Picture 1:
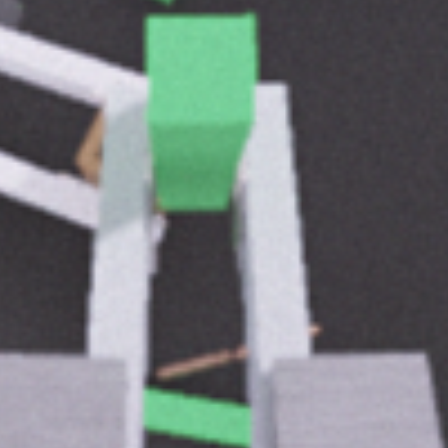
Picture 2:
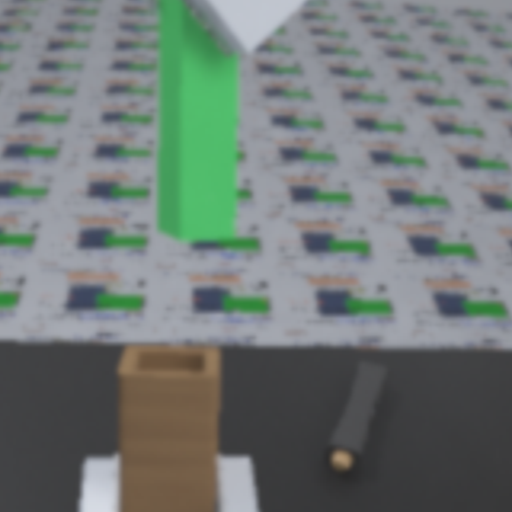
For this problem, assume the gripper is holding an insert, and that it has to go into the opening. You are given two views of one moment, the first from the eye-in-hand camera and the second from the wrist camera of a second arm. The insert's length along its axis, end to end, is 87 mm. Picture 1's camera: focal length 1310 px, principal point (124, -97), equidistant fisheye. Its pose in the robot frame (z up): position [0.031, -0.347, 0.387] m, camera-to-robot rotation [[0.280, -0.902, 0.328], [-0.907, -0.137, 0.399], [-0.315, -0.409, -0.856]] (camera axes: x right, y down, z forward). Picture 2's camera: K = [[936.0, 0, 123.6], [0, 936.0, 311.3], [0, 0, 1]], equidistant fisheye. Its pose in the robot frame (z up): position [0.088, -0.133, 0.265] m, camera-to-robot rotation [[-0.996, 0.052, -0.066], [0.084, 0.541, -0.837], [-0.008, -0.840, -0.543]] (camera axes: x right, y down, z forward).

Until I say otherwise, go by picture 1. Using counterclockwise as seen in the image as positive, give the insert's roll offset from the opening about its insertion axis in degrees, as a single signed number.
26
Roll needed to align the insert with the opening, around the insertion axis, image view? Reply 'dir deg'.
cw 26
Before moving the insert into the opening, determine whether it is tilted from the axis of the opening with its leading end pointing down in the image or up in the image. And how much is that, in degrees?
0 degrees
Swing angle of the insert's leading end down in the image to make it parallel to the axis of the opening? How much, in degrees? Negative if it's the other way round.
0
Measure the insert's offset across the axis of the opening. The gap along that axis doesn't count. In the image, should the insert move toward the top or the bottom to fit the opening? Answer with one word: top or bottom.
top
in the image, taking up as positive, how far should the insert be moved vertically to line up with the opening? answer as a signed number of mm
+8.6 mm
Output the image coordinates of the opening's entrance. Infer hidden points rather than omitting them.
(137, 141)
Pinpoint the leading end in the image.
(192, 176)
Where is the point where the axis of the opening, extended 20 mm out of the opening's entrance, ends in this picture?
(135, 124)
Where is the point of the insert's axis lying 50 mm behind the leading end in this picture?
(196, 128)
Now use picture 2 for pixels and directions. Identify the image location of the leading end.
(195, 234)
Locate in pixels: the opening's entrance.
(170, 360)
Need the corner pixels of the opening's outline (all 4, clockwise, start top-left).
(139, 349), (204, 351), (203, 371), (134, 369)
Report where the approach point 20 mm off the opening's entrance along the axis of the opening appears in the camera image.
(172, 245)
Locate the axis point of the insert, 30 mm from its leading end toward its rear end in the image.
(197, 66)
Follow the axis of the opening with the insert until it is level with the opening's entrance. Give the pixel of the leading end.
(194, 340)
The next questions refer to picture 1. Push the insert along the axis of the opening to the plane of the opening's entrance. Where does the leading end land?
(189, 189)
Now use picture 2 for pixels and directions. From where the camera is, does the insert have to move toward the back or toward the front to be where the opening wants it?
front
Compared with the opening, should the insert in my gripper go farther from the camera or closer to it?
It should go closer to the camera.
